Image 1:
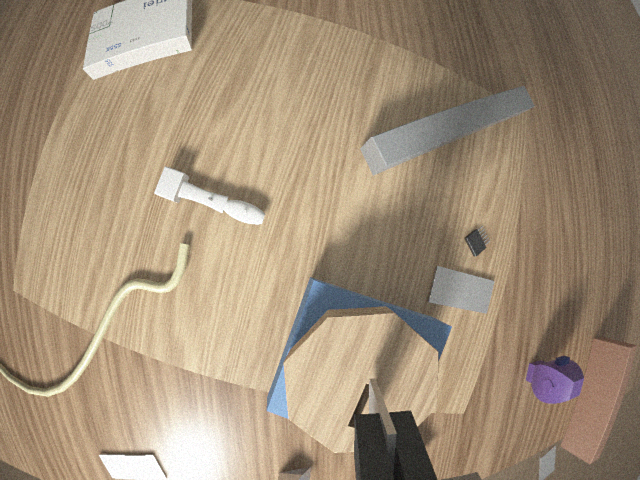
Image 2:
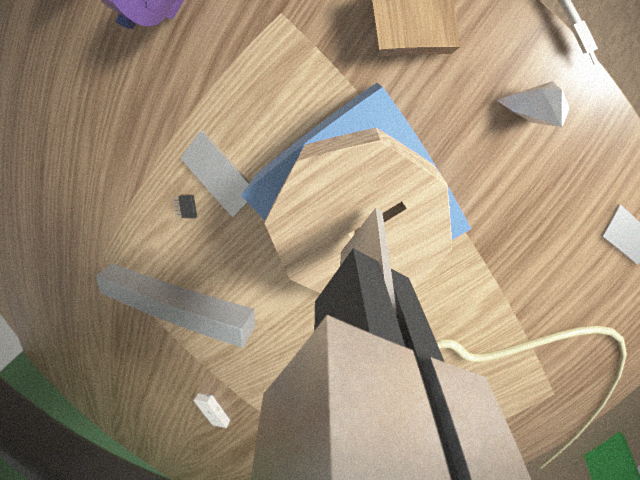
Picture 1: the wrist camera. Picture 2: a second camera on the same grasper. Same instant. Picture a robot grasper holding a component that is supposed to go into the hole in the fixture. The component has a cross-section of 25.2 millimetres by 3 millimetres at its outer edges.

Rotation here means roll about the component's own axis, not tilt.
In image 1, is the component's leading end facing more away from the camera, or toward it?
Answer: Away

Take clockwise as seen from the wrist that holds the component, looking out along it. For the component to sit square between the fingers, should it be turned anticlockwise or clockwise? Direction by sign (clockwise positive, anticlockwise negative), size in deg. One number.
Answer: 0
